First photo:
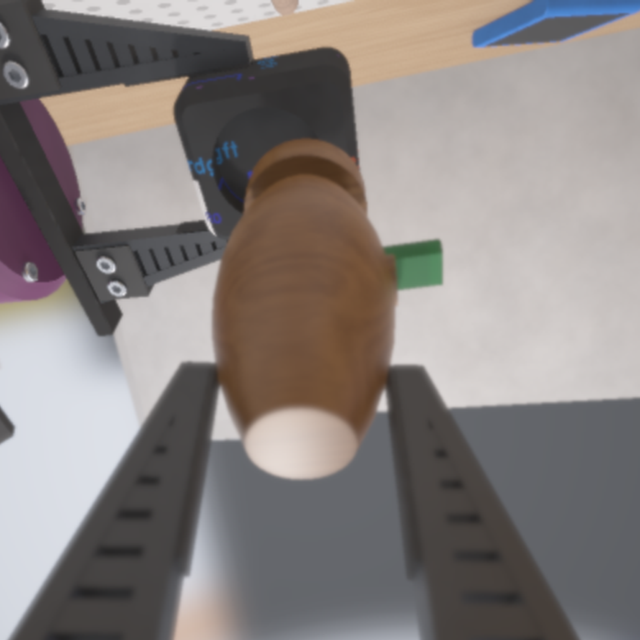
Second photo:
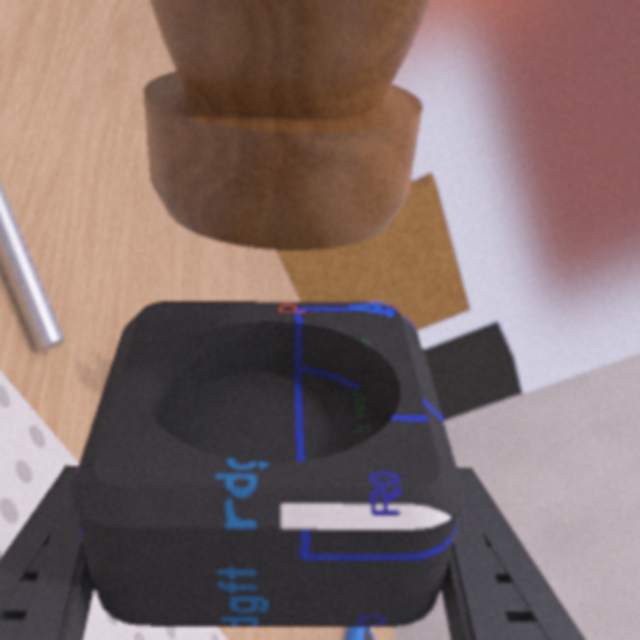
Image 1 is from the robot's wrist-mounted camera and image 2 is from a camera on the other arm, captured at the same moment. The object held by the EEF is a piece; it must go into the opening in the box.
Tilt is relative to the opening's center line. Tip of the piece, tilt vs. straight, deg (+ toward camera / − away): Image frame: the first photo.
2°
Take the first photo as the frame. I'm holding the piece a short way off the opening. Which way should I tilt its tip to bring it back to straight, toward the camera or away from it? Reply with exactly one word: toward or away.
away
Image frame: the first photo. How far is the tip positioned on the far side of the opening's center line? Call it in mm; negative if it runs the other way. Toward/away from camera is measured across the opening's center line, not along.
-2
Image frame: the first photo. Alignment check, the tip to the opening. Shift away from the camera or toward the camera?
Away
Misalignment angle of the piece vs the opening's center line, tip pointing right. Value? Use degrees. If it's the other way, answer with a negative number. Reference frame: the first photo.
-1
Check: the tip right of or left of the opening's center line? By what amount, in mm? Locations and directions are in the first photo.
Right, 9 mm
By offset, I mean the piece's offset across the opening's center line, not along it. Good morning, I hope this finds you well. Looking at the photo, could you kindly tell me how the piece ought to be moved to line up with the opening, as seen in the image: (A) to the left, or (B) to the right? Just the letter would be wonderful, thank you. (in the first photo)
A
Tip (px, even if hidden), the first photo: [306, 194]
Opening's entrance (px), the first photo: [269, 169]
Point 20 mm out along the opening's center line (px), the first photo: [262, 209]
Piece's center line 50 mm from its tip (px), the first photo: [303, 352]
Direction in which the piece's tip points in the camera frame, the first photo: [0.01, -0.74, 0.67]
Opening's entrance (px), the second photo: [273, 382]
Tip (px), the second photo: [279, 205]
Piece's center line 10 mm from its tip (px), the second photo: [284, 89]
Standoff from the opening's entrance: 15 mm
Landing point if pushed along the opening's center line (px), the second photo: [278, 338]
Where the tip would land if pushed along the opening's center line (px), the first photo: [308, 165]
